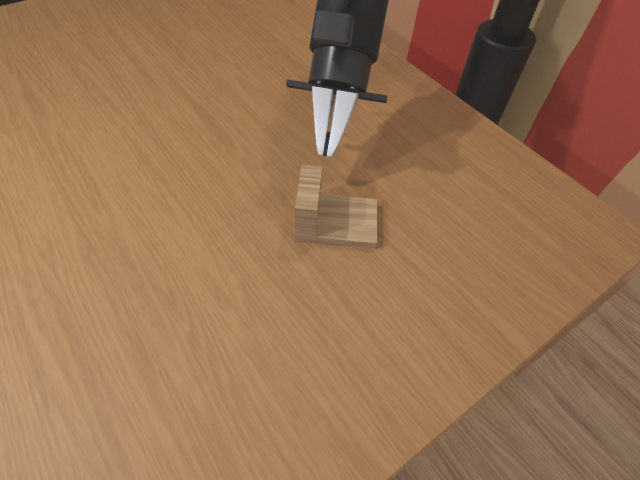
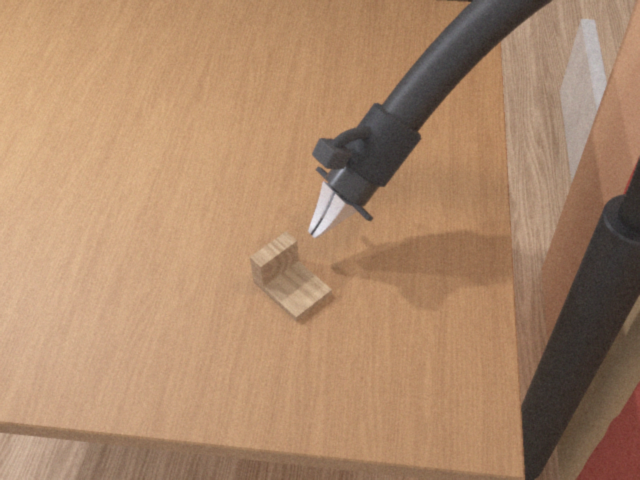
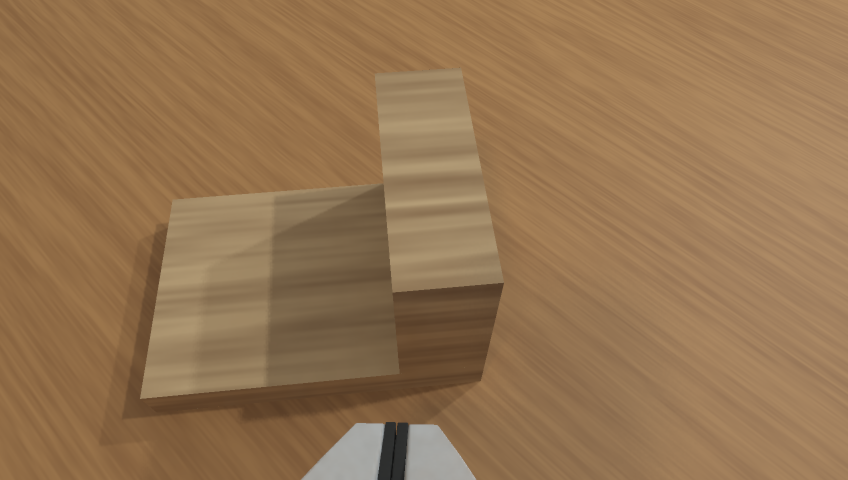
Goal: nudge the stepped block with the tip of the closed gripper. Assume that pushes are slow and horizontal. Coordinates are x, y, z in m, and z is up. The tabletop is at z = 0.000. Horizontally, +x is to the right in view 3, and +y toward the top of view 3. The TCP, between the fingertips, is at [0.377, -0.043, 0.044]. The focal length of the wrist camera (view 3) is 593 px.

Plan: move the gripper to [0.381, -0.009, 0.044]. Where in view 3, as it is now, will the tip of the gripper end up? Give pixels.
[423, 267]

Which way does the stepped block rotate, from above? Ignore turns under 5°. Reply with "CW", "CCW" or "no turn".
CCW

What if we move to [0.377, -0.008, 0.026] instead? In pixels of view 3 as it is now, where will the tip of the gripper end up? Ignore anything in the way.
[403, 302]

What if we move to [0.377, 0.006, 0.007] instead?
[406, 290]

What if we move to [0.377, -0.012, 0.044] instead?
[400, 279]

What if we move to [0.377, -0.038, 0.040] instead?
[398, 414]

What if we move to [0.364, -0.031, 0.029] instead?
[337, 398]

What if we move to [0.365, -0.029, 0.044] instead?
[335, 363]

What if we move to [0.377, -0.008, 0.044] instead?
[401, 264]
